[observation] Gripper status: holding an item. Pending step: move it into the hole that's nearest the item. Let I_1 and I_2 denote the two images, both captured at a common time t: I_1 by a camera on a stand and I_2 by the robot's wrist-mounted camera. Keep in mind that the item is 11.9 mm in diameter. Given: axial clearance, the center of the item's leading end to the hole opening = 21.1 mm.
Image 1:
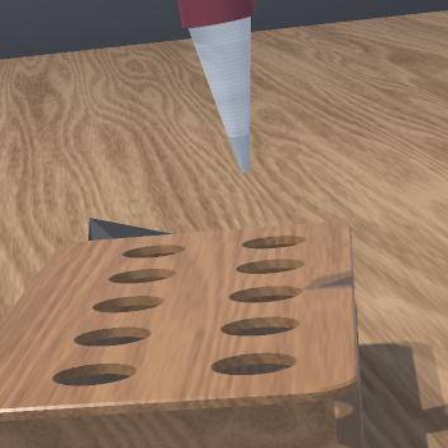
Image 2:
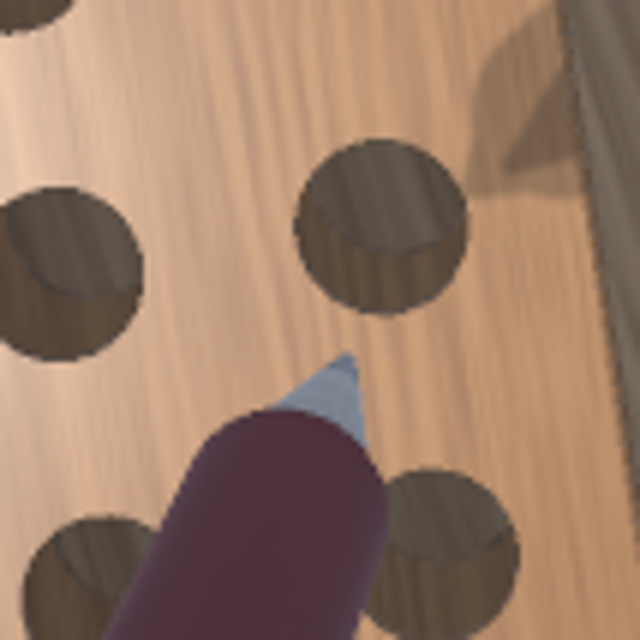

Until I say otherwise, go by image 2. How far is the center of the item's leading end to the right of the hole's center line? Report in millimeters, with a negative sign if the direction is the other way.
-0.5

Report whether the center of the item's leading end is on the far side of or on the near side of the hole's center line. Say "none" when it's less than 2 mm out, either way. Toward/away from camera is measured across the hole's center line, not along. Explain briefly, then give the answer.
Image 2: leading end at [347, 362], hole at [381, 227]
Image 1: leading end at [245, 172], hole at [265, 294]
Let g be the gap along the axis, d the offset away from image 2's camera, and s the offset to the right in image 2
s ≈ -0.5 mm
In image 2 it looks 8.5 mm out along the axis: 0.26 g + 0.97 d = 8.5
In image 1 it looks 20.1 mm out along the axis: 0.98 g - 0.19 d - 0.08 s = 20.1
Solving: g = 21.1 mm, d = 3.1 mm
So: far side

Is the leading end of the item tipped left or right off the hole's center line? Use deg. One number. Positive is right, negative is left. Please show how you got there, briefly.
Leading end at [347, 362]
30 mm back along its center line: [269, 549]
If it were straight, that would be at [312, 530]
The difference has a component of 38.6 px left
At about 18.24 px/mm, that's 38.6 / 18.24 = 2.1 mm
Its back end leans asin(2.1 / 30) = 4° that way, so its leading end points right
So: 4

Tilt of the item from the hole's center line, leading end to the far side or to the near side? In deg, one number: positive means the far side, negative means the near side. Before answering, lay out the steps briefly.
If it were straight, the item would be seen about 17° from end-on
It's seen about 21° from end-on
Its back end leans 21 - 17 = 4° to the far side, so its leading end points to the near side
So: -4
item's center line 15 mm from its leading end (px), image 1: [229, 81]
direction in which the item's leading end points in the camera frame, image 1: [0.19, 0.95, 0.23]
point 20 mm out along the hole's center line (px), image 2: [365, 311]
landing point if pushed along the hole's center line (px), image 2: [366, 269]
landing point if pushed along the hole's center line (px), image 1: [255, 298]

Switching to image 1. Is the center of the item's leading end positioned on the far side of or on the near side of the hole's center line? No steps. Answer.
near side

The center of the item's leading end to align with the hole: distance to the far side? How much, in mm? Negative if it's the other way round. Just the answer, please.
2.6

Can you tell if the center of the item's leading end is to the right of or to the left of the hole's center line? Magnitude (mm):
left, 1.7 mm
